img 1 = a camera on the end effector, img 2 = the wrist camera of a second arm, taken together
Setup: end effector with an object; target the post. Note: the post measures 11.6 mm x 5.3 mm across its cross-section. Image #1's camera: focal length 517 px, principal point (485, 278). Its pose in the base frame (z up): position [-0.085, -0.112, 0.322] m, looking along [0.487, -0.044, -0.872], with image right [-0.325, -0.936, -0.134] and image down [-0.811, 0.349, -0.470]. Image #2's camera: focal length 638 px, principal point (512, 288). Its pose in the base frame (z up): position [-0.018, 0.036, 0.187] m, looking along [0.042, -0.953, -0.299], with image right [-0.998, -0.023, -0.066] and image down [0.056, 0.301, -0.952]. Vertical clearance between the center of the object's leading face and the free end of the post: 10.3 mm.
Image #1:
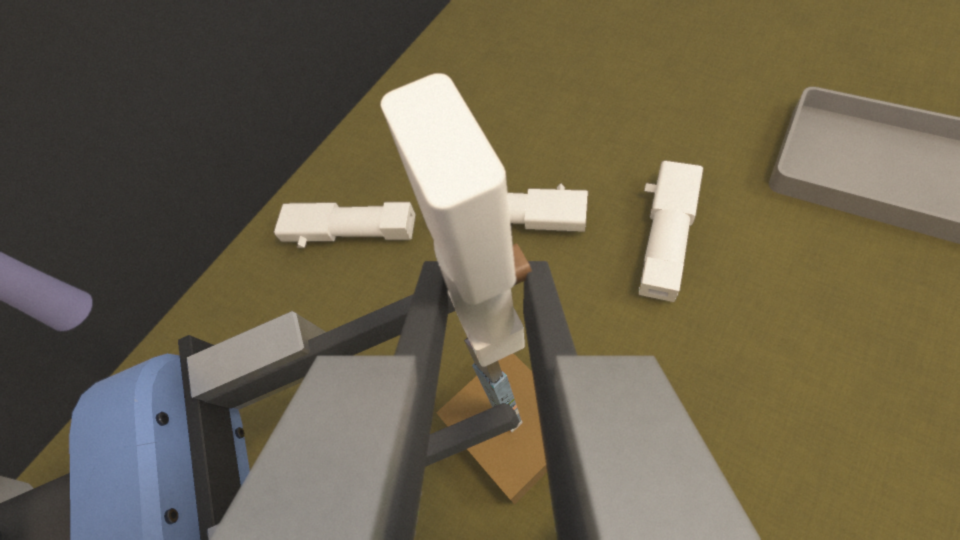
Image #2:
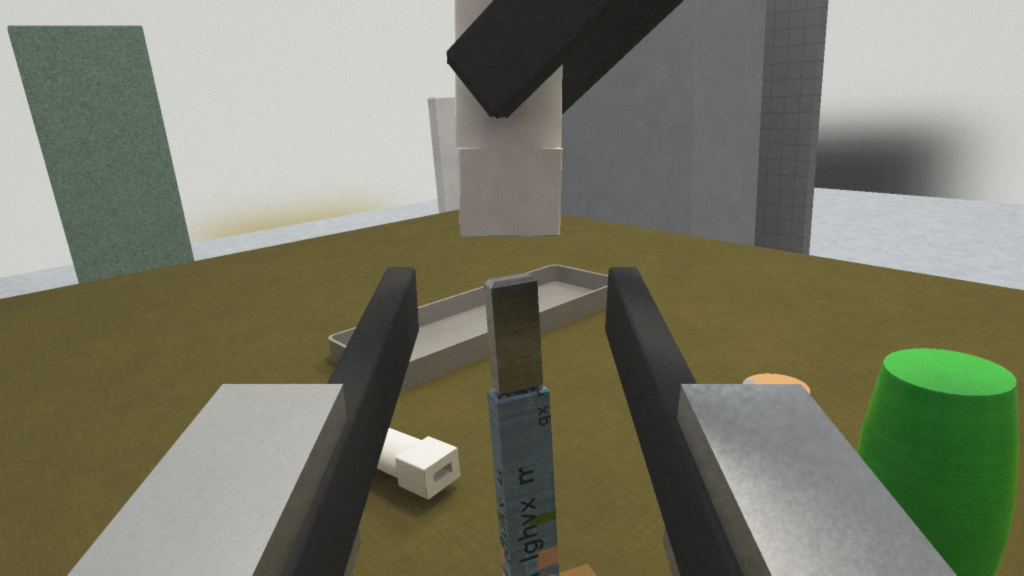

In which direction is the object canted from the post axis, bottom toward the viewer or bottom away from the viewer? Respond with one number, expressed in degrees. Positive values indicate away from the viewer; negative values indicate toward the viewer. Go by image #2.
-0.9
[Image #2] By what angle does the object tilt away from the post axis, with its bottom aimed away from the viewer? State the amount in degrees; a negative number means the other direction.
-0.9
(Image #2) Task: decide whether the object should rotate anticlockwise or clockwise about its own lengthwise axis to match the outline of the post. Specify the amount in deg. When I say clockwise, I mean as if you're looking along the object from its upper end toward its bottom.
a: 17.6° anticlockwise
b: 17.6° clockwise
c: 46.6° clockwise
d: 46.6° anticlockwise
a
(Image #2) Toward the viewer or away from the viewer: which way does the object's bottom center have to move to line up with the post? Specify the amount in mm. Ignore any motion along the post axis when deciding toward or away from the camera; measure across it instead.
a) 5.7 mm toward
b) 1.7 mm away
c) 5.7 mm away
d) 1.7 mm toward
a
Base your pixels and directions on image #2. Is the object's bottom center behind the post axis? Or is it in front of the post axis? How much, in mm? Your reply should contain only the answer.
Behind, 5.7 mm
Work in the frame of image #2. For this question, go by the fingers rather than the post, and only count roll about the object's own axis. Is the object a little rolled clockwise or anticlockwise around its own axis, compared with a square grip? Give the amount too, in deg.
Anticlockwise, 24.7°
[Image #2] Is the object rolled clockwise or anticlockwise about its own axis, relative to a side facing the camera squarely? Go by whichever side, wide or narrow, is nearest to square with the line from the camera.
Anticlockwise
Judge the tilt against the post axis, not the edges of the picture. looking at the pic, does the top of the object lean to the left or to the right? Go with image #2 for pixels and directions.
right
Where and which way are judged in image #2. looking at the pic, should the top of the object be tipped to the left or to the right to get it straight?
left
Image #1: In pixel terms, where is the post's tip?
(478, 345)
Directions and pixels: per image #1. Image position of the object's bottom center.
(490, 329)
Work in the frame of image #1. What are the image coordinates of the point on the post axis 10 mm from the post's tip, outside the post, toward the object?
(474, 334)
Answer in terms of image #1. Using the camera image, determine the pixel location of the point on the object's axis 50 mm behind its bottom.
(473, 266)
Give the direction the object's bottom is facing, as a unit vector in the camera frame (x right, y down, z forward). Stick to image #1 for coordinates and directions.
[0.09, 0.42, 0.90]
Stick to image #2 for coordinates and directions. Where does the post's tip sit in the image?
(510, 277)
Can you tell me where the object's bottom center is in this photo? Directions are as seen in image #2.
(508, 229)
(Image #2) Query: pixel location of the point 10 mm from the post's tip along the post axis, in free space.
(507, 236)
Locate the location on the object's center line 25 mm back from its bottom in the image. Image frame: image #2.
(508, 122)
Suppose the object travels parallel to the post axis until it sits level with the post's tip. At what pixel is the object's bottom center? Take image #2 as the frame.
(511, 270)
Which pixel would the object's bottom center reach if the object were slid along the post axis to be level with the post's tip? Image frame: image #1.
(493, 339)
